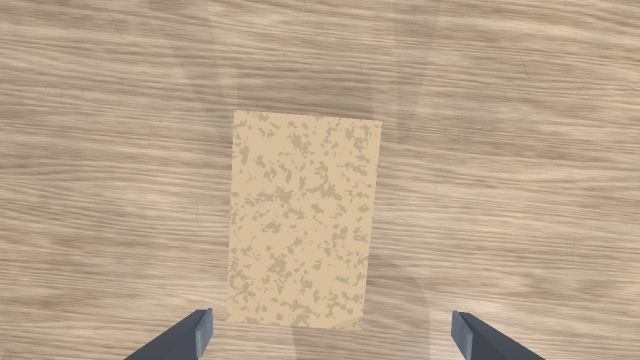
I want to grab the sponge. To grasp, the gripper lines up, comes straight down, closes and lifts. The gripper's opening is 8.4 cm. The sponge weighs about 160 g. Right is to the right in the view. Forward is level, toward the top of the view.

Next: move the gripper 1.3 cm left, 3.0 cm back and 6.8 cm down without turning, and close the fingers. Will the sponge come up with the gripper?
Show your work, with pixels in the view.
Open fingertips: (226, 306) and (382, 308)
Their height above the table: 1.3 cm
Way in: clear.
The fingers overlap it by 1.6 cm from their tips.
Width at the pads: 6.7 cm
Once gripped, the pads press on it head-on.
Weight: about 160 g
Center of mass: (302, 217), 5.1 cm horizontally from the middle of where it's gripped
The pads can hold that.
Answer: Yes

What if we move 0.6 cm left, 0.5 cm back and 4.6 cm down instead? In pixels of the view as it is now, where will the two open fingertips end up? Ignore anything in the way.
(227, 279) and (405, 281)

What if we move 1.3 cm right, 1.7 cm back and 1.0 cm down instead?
(256, 346) and (474, 348)

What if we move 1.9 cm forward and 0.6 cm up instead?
(205, 276) and (460, 279)

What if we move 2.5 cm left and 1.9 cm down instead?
(164, 296) and (374, 298)

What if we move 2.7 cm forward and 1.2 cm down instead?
(218, 234) and (444, 237)

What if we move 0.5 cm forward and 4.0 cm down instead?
(237, 264) and (422, 266)
